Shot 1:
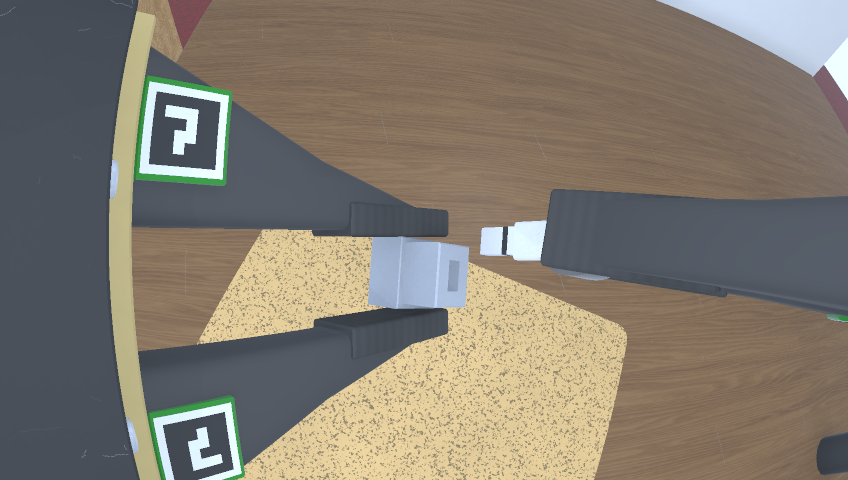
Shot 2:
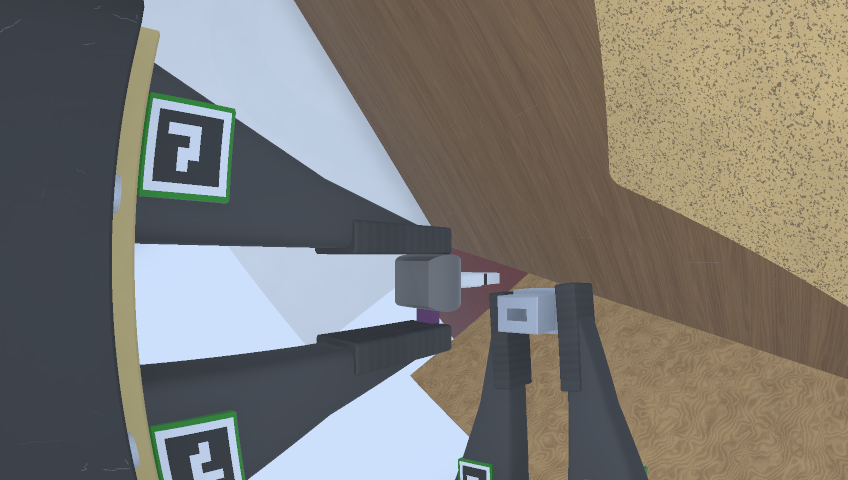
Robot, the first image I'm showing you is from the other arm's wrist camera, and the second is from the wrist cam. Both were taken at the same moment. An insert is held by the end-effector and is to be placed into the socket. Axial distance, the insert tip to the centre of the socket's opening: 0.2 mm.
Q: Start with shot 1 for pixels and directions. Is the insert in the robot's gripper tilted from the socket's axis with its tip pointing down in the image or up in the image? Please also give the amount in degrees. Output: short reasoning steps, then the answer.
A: Tip at (484, 242)
10 mm back along its center line: (515, 241)
If it were straight, that would be at (515, 241)
The difference has a component of 0.5 px up in the image
At about 3.82 px/mm, that's 0.5 / 3.82 = 0.1 mm
Its tail end leans asin(0.1 / 10) = 1° that way, so its tip points down in the image
Final answer: 1° down
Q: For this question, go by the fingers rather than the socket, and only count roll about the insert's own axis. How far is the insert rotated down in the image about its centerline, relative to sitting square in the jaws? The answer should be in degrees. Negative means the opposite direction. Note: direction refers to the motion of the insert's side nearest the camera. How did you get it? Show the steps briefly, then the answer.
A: Across its tip, its midline runs from (483, 255) to (485, 228)
Square in the fingers, that would run from (483, 255) to (485, 228)
So it's rolled about 0°
Final answer: 0
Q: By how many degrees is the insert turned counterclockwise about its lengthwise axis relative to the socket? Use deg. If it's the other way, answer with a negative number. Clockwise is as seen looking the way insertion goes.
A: -2
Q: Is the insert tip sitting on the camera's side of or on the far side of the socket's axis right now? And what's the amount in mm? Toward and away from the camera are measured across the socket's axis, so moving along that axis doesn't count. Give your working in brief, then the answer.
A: Shot 1: tip at (484, 242), socket at (453, 276)
Shot 2: tip at (491, 277), socket at (516, 314)
Let g be the gap along the axis, d the offset away from shot 1's camera, and s the offset downward in shot 1
s ≈ -9.2 mm
In shot 1 it looks 7.9 mm out along the axis: 0.78 g + 0.63 d + 0.03 s = 7.9
In shot 2 it looks -13.9 mm across the axis (down is positive): -0.99 d + 0.12 s = -13.9
Solving: g = 0.0 mm, d = 12.9 mm
Final answer: 12.9 mm to the far side
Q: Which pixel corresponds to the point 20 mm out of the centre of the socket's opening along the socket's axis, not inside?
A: (522, 280)
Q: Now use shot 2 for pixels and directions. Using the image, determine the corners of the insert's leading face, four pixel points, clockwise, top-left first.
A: (483, 272), (500, 272), (500, 283), (483, 282)
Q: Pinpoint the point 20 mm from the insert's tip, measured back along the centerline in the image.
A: (451, 280)
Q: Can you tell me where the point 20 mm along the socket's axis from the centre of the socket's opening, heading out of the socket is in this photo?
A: (478, 321)
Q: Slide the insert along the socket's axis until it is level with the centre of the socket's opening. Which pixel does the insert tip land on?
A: (491, 277)
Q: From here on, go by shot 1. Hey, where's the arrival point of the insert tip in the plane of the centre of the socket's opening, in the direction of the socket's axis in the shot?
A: (483, 242)
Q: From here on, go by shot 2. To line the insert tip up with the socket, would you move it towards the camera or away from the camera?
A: Towards
